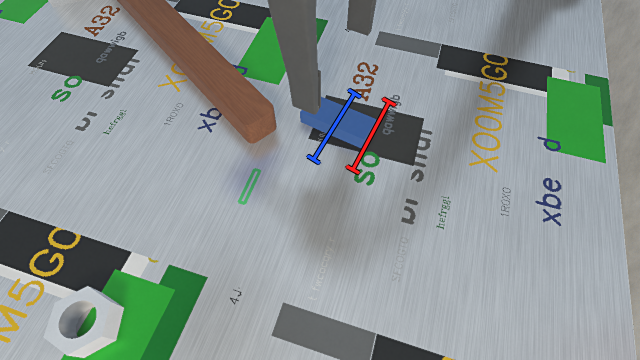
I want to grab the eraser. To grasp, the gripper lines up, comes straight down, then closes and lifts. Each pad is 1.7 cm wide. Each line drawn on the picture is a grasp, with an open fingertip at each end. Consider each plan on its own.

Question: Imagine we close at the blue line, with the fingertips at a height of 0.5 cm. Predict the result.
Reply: It's held firmly, and lifts cleanly.

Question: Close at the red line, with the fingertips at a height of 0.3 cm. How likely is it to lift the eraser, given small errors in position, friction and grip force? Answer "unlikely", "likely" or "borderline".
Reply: likely
